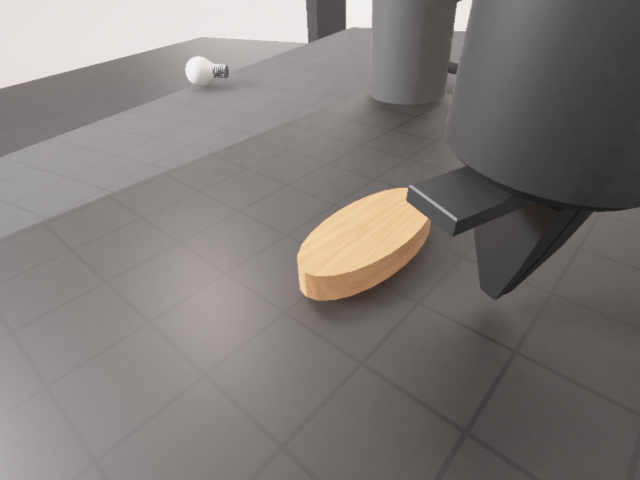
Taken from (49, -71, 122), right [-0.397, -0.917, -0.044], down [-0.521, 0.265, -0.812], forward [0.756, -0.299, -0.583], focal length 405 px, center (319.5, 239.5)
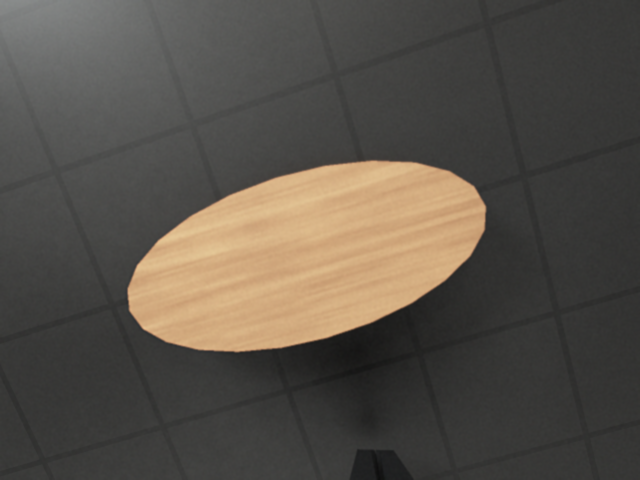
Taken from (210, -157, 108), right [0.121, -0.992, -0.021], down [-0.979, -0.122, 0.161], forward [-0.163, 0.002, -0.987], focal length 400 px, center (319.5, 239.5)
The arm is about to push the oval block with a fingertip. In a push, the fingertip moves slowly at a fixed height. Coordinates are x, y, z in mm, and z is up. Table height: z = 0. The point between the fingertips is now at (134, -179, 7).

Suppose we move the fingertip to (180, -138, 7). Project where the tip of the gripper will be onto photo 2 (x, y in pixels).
(245, 280)

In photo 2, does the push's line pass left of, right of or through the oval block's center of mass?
Left of it

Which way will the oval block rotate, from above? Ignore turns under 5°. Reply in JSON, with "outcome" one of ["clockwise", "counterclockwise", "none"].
{"outcome": "clockwise"}

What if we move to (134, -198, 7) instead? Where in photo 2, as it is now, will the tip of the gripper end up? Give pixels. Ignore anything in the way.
(442, 466)

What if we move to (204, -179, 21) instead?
(427, 217)

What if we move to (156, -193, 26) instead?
(460, 438)
